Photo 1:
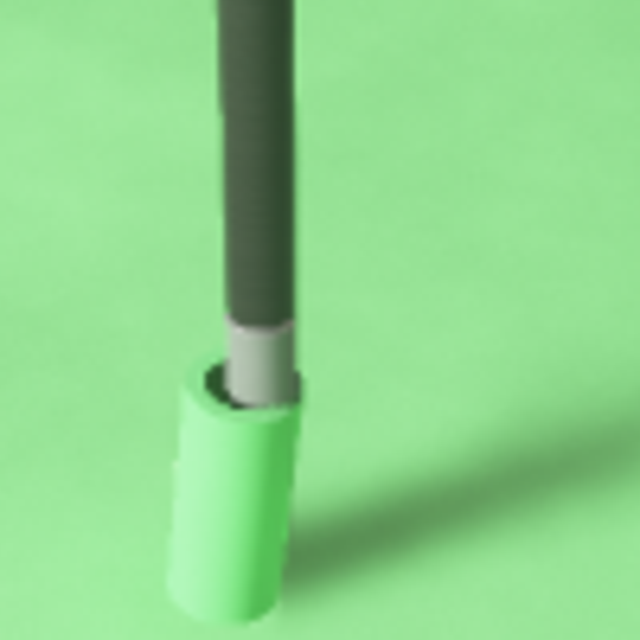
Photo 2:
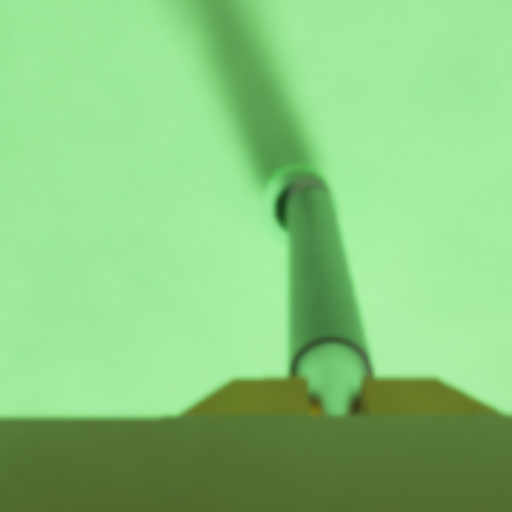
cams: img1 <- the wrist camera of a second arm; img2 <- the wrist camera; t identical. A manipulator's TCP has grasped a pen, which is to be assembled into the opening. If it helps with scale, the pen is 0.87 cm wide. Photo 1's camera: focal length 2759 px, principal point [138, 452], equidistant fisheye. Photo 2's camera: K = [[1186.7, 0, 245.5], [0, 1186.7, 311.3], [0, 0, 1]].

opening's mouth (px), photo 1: [245, 383]
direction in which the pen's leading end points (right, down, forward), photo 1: [0.04, 0.74, 0.67]

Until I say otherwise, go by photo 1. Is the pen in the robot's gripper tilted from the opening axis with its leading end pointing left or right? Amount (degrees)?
6° right

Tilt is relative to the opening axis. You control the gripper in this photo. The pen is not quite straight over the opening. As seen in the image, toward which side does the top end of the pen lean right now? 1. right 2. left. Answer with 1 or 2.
2
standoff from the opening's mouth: 0.5 mm
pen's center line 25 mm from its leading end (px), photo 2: [312, 222]
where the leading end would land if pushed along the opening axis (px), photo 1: [262, 393]
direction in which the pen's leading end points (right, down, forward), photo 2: [0.03, -0.25, 0.97]
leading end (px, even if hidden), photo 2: [310, 199]
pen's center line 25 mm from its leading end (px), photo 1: [260, 228]
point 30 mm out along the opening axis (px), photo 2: [301, 221]
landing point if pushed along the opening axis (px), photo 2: [310, 199]
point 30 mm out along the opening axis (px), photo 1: [265, 185]

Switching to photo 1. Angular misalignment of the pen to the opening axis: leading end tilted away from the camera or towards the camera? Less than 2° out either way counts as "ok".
ok

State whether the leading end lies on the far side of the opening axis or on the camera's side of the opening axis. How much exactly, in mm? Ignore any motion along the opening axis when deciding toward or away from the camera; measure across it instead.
1.5 mm to the camera's side

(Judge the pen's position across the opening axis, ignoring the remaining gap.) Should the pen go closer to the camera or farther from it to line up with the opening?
Farther
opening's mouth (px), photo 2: [299, 209]
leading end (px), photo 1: [263, 390]

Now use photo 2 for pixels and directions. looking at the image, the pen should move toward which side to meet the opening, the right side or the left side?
the left side
